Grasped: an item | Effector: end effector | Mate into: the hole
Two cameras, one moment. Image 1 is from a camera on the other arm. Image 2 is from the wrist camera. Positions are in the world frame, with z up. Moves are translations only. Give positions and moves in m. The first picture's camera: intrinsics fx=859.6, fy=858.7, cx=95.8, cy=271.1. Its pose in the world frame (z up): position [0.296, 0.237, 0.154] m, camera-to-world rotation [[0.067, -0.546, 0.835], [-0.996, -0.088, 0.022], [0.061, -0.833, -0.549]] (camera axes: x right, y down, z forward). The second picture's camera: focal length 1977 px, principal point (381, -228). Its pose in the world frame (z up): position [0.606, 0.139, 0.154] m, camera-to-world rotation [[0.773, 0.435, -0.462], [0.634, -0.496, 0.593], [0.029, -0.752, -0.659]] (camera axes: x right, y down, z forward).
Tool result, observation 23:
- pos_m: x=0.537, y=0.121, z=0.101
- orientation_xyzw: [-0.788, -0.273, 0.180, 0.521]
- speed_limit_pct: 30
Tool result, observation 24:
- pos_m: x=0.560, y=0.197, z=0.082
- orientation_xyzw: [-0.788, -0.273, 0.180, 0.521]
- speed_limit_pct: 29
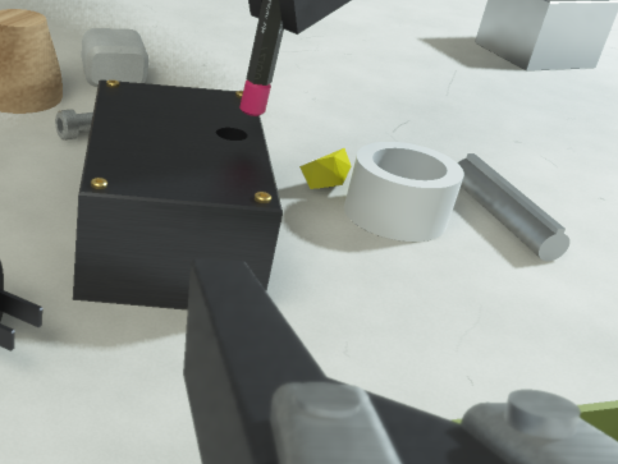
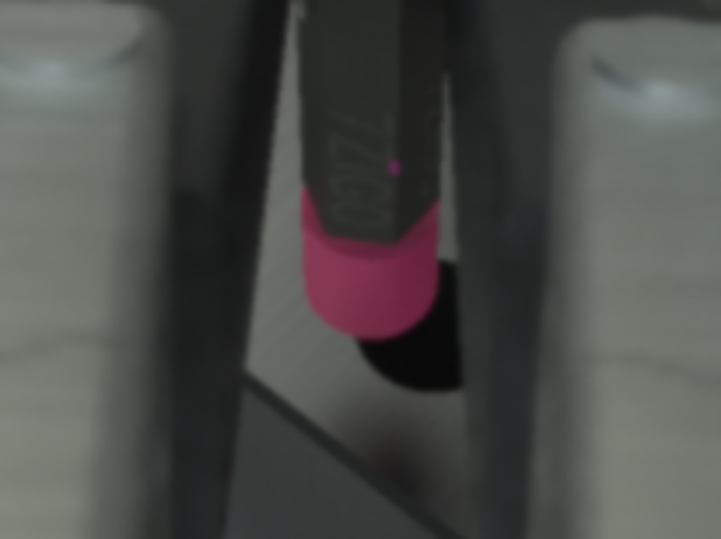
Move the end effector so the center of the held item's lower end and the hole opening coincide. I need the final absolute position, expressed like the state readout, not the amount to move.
x=0.561, y=0.202, z=0.073

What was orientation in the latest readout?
[-0.788, -0.273, 0.180, 0.521]

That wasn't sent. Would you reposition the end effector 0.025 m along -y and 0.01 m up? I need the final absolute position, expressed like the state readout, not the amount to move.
x=0.560, y=0.172, z=0.092
